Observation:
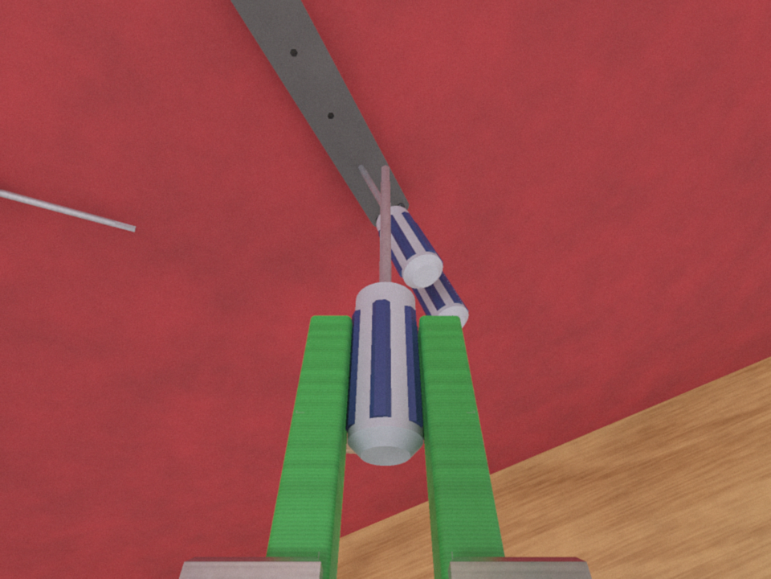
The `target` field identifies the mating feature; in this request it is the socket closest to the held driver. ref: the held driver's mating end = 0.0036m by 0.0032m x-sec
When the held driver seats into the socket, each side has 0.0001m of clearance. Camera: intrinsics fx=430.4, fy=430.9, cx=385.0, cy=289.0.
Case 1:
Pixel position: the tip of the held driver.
(385, 168)

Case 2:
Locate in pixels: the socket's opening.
(330, 115)

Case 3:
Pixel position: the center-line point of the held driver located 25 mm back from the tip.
(385, 207)

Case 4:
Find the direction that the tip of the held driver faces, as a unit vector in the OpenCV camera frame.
[0.00, -0.74, 0.67]

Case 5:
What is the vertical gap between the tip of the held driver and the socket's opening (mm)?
80.8

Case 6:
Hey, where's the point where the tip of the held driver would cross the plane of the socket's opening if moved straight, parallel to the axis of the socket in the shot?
(343, 108)

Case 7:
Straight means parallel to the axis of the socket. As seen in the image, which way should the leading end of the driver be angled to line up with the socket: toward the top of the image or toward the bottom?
bottom

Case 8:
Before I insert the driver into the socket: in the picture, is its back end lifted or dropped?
Dropped

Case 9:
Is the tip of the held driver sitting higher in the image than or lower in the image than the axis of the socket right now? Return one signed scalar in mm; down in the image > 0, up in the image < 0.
-3.2

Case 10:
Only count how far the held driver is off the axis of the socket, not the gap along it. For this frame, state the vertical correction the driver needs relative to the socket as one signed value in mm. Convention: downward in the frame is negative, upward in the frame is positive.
-3.2 mm

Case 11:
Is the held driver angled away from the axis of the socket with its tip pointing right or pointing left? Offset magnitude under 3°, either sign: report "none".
Right

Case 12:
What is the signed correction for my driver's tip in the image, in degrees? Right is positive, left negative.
-16°
